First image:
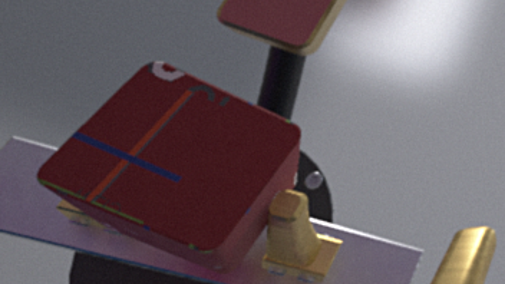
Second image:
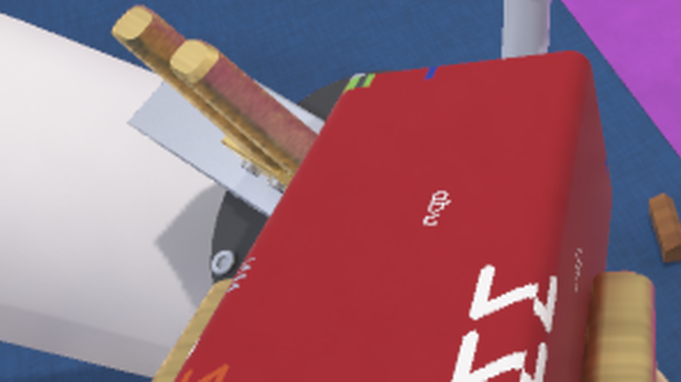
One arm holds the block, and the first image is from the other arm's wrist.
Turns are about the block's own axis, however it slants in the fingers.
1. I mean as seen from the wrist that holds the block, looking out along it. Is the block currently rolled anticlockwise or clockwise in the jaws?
Anticlockwise
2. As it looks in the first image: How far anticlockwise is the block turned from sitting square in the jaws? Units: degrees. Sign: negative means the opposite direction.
-7.1
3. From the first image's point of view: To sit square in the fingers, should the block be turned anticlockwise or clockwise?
Anticlockwise
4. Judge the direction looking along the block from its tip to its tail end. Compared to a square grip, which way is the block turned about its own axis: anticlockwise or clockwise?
Clockwise
